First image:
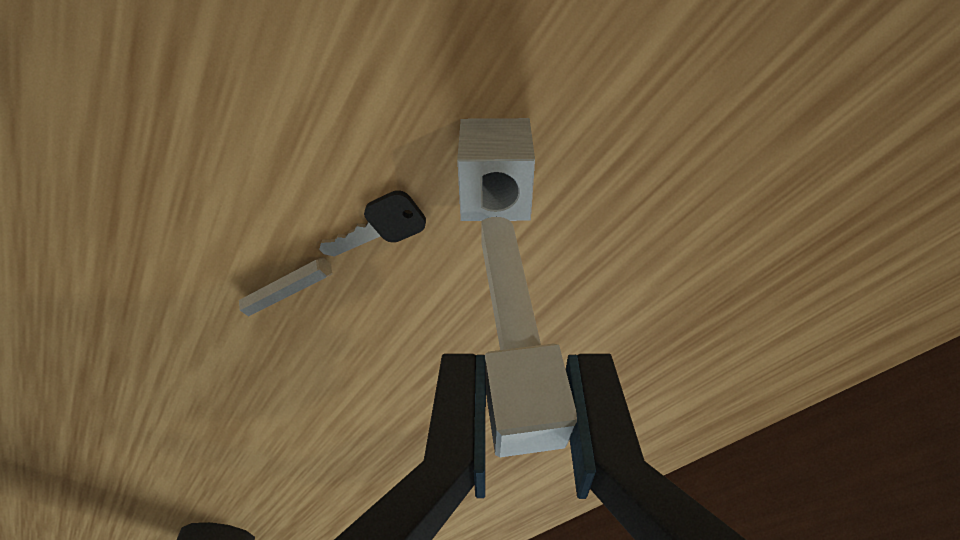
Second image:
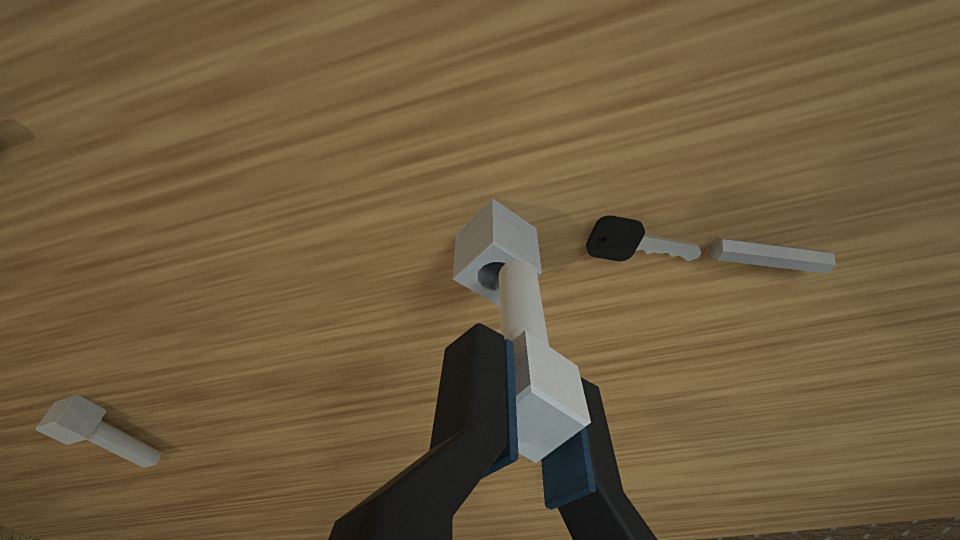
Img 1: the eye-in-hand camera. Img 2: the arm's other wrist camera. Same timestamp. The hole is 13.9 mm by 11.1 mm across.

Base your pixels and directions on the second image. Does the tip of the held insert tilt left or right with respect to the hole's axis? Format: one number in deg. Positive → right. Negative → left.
-1
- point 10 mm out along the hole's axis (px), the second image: (497, 297)
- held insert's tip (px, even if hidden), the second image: (517, 275)
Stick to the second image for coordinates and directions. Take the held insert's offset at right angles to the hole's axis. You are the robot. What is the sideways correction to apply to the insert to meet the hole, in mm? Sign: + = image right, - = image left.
-7.3 mm
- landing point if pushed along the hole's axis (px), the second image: (517, 262)
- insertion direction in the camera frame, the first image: [0.01, -0.69, 0.72]
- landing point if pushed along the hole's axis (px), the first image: (492, 217)
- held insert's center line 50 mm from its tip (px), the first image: (522, 379)
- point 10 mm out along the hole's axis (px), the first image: (496, 212)
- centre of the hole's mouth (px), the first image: (495, 192)
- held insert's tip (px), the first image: (492, 229)
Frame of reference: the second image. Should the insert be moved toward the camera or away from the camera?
away from the camera
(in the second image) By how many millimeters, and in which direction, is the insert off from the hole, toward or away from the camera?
6.4 mm toward the camera
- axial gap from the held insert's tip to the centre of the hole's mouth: 6.2 mm
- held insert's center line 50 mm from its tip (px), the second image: (528, 379)
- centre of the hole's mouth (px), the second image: (496, 277)
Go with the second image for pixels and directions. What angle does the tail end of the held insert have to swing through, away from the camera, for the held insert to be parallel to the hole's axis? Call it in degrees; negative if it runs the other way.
13
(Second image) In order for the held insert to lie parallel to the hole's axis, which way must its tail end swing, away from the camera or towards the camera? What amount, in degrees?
away, 13 degrees
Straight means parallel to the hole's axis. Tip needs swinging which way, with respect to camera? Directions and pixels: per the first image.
Away from the camera.
